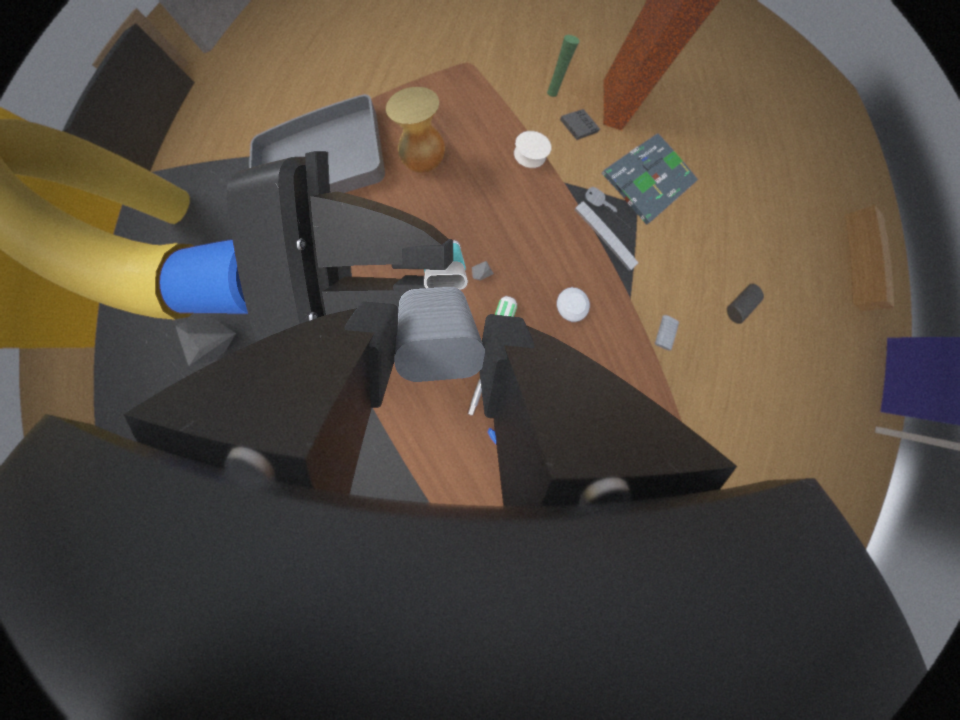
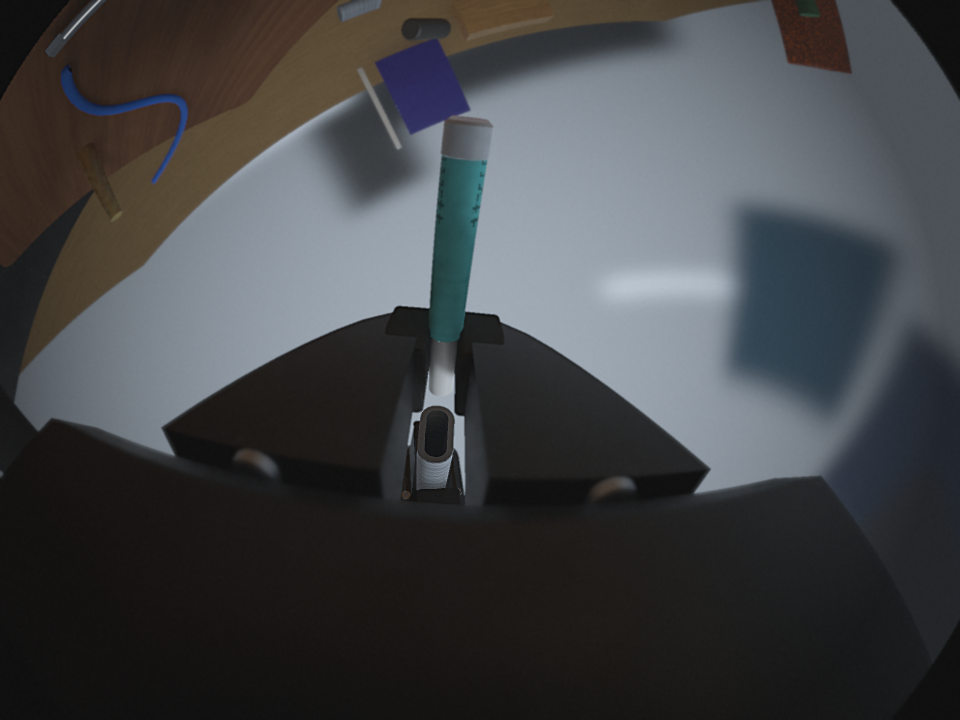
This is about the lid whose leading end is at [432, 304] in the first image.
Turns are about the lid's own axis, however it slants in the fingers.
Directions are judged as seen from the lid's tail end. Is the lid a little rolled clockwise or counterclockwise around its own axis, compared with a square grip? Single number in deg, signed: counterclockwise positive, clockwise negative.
+8

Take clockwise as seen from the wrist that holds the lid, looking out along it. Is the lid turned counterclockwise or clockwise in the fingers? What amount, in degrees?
8 deg counterclockwise
